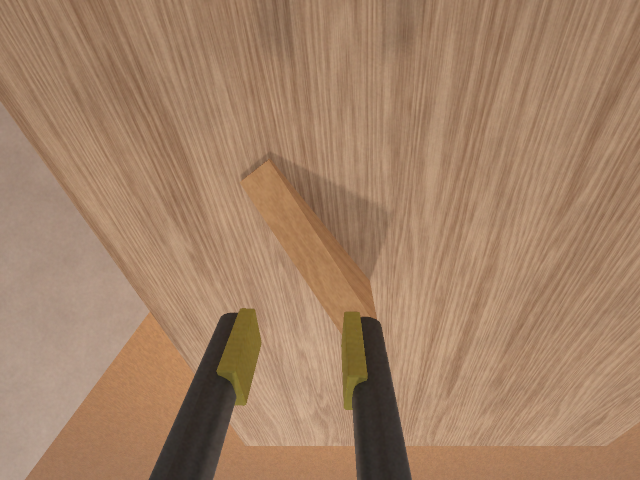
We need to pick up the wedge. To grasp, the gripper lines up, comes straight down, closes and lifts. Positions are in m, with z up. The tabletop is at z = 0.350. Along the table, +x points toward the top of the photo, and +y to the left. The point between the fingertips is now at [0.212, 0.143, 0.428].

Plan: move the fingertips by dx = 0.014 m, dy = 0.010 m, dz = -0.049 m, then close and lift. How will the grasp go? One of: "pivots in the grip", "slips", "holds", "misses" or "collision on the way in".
misses

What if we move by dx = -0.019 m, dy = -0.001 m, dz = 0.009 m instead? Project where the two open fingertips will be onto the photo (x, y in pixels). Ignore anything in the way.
[263, 371] and [344, 374]

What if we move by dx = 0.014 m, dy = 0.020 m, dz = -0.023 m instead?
[225, 266] and [300, 268]
